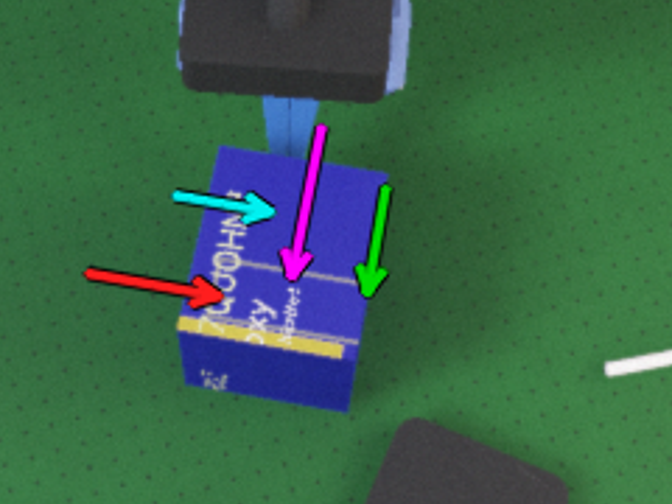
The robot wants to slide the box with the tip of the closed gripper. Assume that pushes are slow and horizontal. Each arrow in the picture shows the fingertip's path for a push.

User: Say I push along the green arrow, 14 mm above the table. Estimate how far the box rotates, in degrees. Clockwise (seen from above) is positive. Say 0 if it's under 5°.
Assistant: 22
